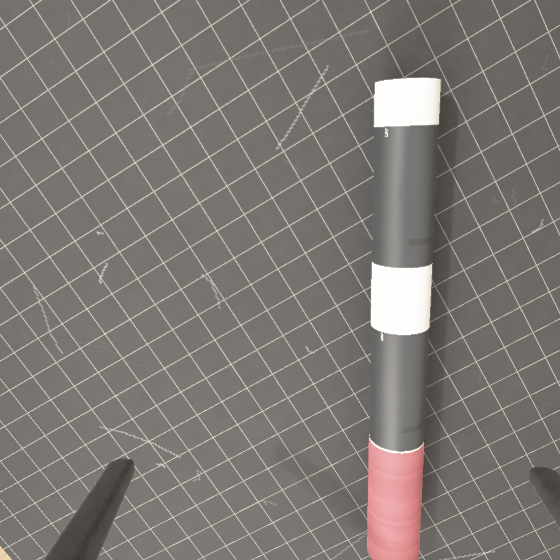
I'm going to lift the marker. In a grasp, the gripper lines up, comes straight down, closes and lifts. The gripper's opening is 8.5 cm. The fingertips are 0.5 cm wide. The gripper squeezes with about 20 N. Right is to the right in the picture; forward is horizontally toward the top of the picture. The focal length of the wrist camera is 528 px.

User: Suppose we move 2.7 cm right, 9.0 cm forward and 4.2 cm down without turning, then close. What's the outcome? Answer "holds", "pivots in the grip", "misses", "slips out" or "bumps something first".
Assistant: misses

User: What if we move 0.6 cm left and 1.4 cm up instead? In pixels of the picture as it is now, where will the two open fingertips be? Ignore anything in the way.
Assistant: (81, 511) and (530, 520)

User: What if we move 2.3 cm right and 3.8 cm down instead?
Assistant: (251, 388) and (551, 393)
